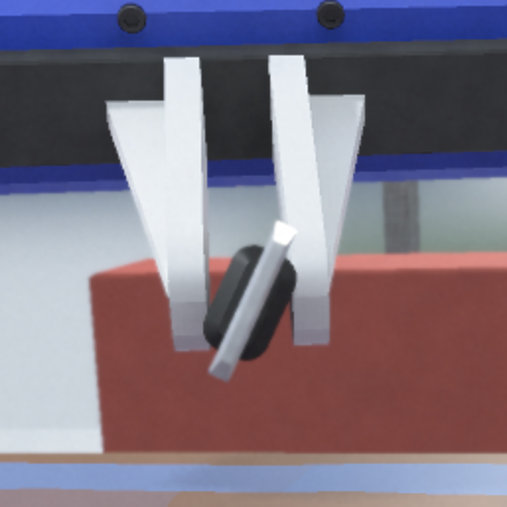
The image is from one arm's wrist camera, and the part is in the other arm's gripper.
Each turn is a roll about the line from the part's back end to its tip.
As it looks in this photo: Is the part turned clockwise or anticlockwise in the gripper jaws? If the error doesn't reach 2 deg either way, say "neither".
Clockwise
